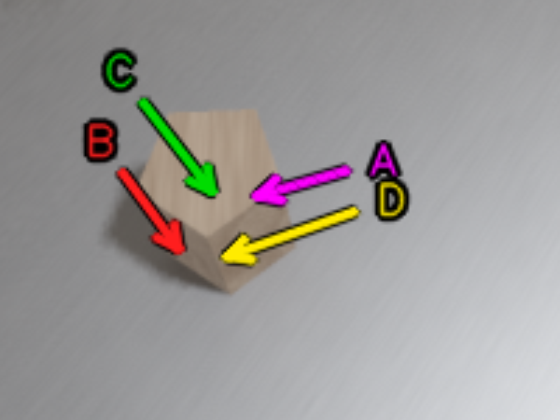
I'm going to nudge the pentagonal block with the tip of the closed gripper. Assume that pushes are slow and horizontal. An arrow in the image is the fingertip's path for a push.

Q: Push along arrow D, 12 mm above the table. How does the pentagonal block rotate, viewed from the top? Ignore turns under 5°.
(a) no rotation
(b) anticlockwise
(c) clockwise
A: c

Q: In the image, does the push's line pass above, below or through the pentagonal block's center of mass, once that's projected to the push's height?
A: Below it

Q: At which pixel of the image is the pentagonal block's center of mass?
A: (222, 200)

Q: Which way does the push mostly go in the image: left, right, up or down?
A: left
